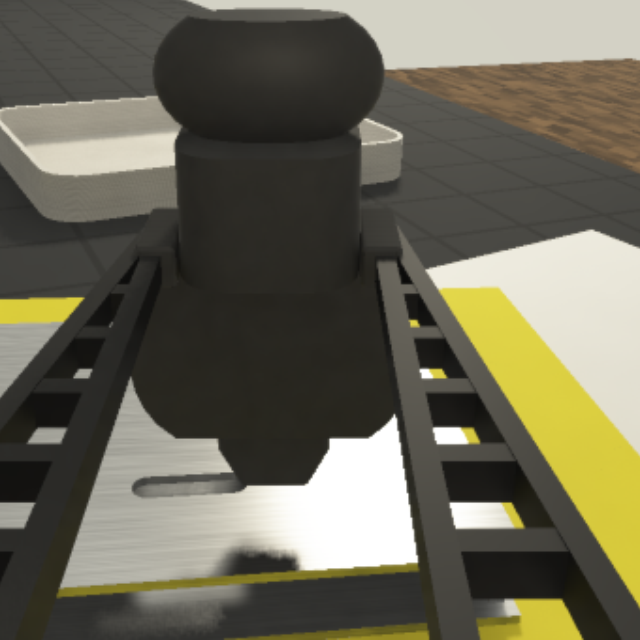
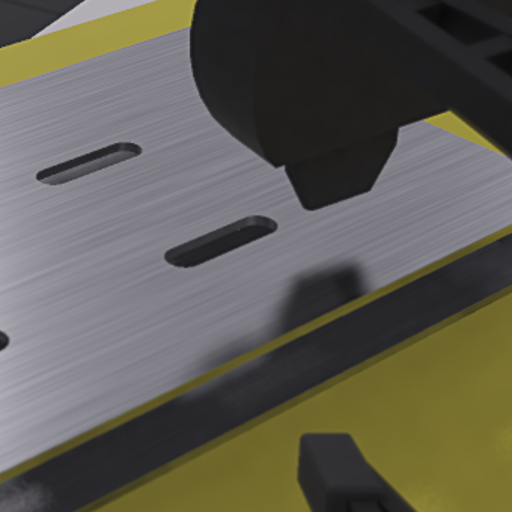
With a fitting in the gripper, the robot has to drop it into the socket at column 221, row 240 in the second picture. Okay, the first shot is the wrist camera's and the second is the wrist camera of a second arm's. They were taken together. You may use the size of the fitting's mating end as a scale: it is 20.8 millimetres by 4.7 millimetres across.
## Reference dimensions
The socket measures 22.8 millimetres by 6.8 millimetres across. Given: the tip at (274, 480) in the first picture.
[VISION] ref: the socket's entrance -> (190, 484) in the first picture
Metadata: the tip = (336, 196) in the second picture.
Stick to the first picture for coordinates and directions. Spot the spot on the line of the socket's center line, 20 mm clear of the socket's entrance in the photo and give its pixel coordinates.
(190, 395)
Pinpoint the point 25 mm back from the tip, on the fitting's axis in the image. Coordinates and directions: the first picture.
(273, 363)
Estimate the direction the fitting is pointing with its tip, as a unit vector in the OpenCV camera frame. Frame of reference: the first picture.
[0.00, 0.94, 0.34]
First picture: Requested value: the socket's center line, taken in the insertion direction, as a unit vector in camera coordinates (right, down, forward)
[-0.04, 0.95, 0.30]
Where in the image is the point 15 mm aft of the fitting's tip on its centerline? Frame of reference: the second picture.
(345, 113)
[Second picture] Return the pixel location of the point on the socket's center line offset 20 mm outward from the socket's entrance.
(228, 129)
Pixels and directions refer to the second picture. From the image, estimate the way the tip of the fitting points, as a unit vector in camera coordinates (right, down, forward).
[0.05, 0.76, 0.65]
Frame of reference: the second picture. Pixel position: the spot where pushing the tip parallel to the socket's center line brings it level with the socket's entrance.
(332, 235)
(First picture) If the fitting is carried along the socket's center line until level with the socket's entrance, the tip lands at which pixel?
(273, 512)
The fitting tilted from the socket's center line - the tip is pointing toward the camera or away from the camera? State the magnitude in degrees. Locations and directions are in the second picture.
3° away
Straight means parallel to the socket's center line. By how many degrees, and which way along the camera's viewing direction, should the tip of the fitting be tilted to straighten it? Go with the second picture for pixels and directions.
3° toward the camera
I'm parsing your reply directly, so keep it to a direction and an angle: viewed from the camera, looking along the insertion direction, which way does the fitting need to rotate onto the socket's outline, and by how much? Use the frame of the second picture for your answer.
counterclockwise 8°
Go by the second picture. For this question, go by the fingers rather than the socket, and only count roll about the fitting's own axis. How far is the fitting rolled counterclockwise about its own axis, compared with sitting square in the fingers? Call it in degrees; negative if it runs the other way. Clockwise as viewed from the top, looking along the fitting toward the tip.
0
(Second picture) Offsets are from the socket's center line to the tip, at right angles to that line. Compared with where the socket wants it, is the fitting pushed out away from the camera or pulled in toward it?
Pushed out
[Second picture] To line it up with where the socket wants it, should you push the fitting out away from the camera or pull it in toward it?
Pull in
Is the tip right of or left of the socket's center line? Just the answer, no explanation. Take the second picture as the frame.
Right
